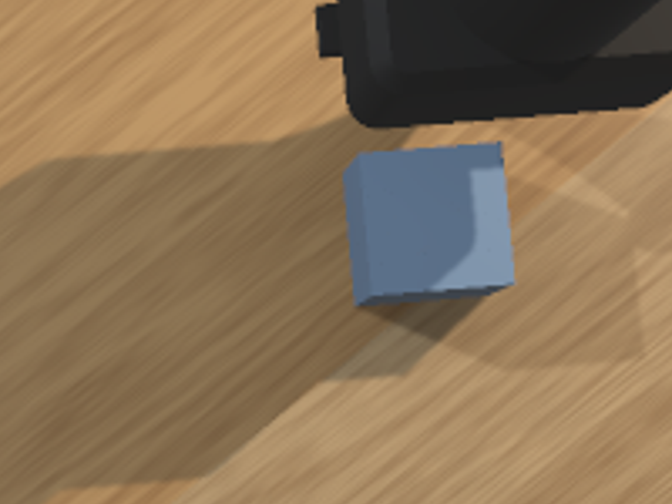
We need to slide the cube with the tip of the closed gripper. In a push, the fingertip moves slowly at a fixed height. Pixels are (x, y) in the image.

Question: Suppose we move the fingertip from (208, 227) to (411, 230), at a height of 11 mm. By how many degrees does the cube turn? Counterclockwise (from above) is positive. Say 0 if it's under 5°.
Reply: 0
